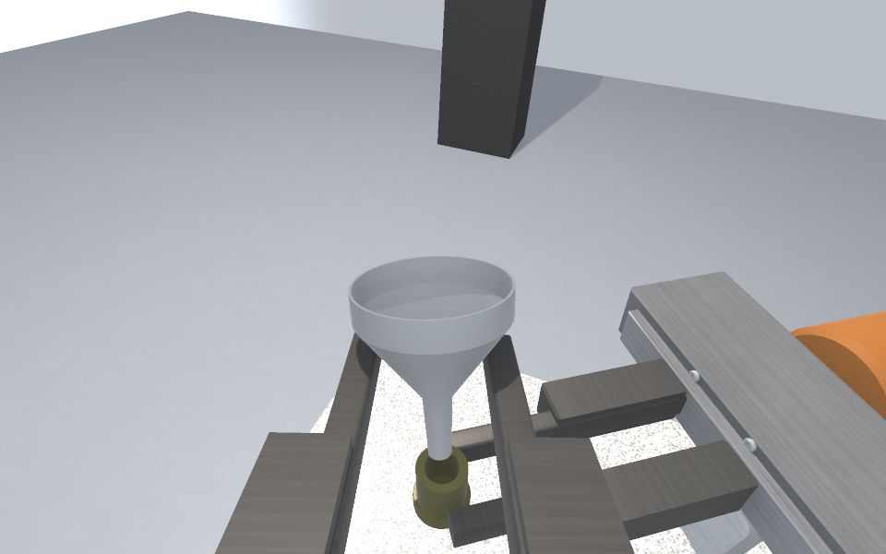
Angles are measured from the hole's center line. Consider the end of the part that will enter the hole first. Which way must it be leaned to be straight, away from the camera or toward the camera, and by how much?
Away from the camera, 18°

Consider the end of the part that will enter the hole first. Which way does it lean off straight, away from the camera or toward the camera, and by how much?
Toward the camera, 18°

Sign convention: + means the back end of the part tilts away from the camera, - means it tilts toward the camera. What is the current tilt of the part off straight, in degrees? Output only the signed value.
+18

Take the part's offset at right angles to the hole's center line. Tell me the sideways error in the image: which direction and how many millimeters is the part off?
Left, 0.7 mm

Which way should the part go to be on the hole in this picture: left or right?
right

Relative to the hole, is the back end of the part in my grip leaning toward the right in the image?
No

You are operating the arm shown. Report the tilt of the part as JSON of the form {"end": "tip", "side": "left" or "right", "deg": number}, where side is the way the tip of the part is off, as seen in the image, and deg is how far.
{"end": "tip", "side": "right", "deg": 2}

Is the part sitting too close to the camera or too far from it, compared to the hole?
Too far
